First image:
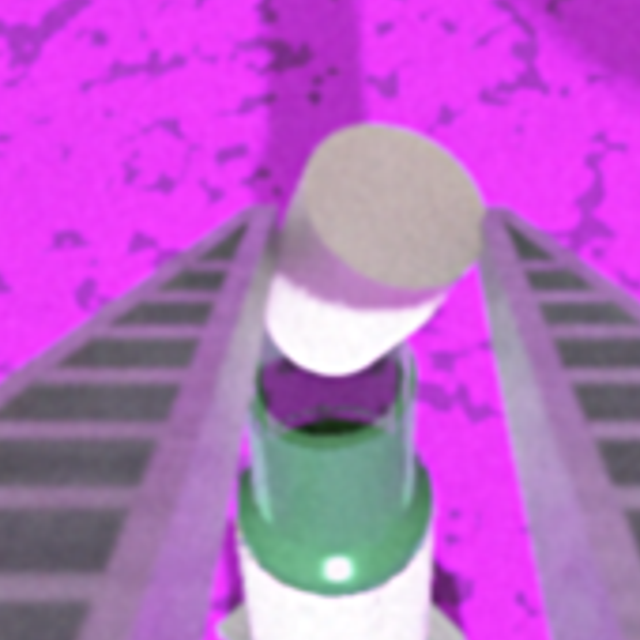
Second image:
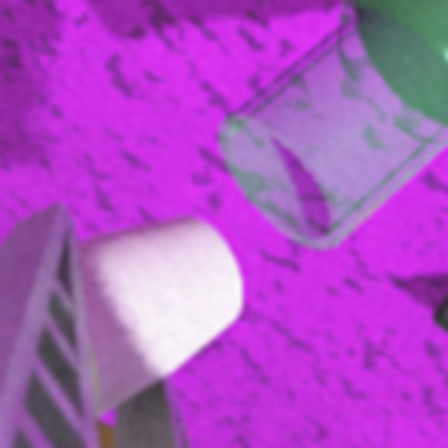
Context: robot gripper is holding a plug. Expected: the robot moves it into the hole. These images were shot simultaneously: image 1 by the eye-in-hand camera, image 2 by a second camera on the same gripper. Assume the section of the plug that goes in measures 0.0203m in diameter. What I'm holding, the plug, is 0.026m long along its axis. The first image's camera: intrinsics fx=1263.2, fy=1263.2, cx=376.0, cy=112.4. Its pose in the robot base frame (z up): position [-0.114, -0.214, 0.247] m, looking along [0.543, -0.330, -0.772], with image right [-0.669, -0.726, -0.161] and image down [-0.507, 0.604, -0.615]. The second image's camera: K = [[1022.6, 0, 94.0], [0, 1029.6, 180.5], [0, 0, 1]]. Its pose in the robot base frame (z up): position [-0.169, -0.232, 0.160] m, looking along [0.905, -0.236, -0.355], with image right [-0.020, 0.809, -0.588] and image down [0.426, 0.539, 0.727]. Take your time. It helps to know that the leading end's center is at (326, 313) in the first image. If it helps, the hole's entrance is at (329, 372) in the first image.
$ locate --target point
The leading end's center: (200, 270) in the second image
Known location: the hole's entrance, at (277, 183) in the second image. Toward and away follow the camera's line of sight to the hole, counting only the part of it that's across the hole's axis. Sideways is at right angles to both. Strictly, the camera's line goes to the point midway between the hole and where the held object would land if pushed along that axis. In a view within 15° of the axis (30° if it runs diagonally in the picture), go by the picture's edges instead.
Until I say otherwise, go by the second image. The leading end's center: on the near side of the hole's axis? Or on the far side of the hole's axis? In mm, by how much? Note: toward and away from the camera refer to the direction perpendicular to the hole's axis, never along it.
4.4 mm to the near side
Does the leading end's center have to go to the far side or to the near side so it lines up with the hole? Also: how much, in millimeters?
4.4 mm to the far side
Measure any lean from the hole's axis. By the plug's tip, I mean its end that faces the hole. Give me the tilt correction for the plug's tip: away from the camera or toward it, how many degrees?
Toward the camera, 17°
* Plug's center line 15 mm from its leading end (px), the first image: (365, 252)
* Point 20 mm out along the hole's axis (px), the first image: (325, 280)
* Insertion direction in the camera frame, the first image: [0.00, 0.73, 0.68]
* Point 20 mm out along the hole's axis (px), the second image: (179, 267)
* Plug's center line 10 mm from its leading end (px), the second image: (144, 297)
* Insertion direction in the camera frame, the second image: [0.75, -0.59, 0.30]
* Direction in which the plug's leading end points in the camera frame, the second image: [0.80, -0.31, 0.52]
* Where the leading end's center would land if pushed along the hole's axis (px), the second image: (297, 186)
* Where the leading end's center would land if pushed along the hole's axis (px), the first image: (330, 402)
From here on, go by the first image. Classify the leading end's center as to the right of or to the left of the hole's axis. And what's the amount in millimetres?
0.0 mm
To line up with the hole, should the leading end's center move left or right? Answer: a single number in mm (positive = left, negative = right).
0.0
